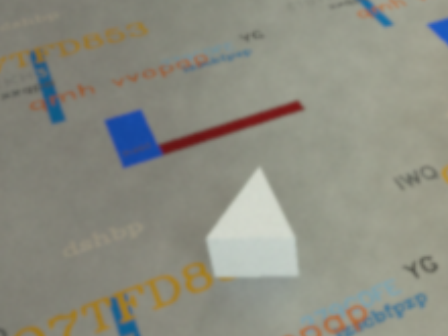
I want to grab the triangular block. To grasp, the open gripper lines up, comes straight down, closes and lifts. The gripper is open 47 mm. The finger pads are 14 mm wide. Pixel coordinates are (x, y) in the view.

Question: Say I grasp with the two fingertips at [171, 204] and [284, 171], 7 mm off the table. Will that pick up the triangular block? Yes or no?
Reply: No
